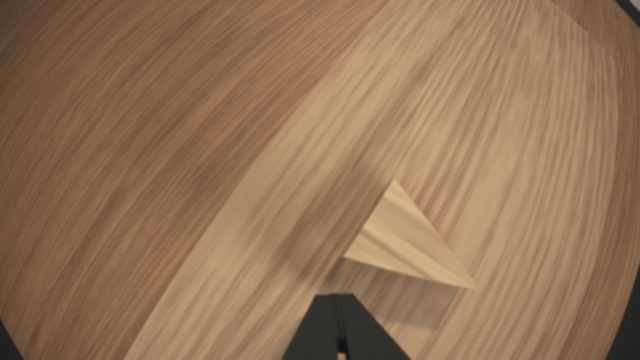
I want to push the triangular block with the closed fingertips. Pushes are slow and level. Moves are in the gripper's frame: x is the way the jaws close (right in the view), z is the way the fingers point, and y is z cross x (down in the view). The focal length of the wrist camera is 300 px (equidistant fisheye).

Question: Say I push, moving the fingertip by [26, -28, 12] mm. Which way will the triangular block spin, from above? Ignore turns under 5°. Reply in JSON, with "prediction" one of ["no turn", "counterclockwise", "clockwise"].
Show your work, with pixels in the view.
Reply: The push goes from [333, 300] to [383, 236].
In the view, it goes mostly up.
The center of mass is at [402, 244].
The push's line passes left of the center of mass.
Pushing up, left of the center of mass, turns it clockwise.
Answer: {"prediction": "clockwise"}
